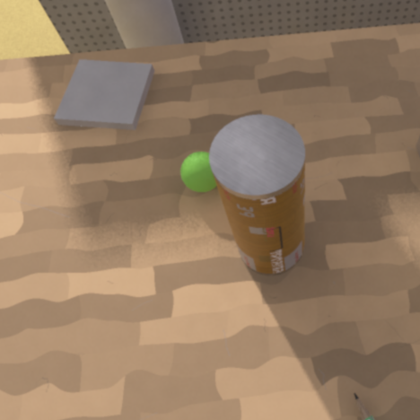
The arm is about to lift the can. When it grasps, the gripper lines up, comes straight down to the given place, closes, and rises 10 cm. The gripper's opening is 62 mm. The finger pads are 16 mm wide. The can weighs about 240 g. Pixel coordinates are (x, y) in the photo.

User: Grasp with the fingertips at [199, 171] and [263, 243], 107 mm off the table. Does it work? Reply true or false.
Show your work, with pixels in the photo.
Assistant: Way in: clear.
The fingers overlap it by 27 mm from their tips.
They meet a corner or a slope.
That's too steep for friction to hold.
Answer: false
